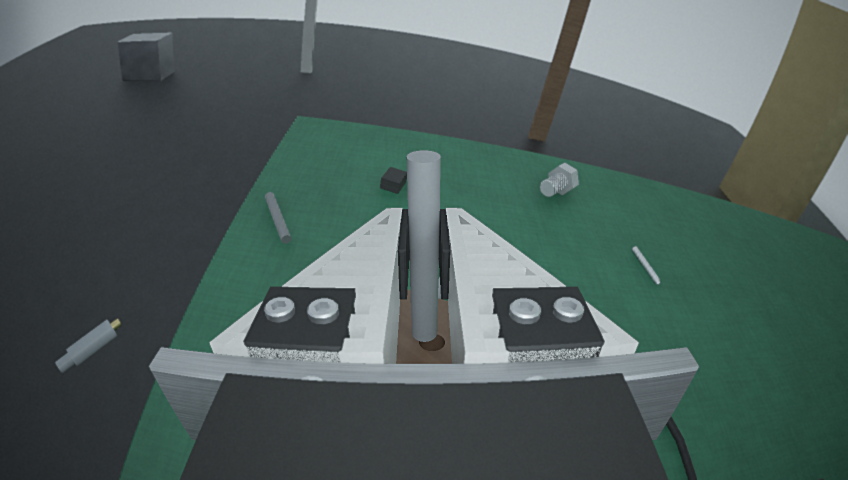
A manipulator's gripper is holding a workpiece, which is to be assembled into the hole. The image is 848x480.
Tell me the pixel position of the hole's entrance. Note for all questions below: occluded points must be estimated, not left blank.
(432, 342)

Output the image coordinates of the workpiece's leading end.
(424, 332)

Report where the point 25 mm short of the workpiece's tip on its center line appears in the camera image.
(424, 276)

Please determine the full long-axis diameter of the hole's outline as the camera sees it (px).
26

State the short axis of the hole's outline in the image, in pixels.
17

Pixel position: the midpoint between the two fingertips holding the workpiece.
(424, 230)

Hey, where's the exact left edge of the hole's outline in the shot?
(419, 342)

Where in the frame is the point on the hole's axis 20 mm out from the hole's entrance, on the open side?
(432, 297)

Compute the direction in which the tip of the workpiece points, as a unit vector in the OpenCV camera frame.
[0.00, 0.84, 0.54]

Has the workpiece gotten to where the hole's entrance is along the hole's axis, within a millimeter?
No

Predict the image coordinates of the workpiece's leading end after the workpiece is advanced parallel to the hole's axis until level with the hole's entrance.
(424, 340)

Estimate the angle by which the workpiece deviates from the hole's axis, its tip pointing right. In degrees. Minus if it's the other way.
0.2

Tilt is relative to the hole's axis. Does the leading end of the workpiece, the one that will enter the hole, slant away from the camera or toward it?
away

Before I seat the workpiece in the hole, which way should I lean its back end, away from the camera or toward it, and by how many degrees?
Away from the camera, by 4.2 degrees.
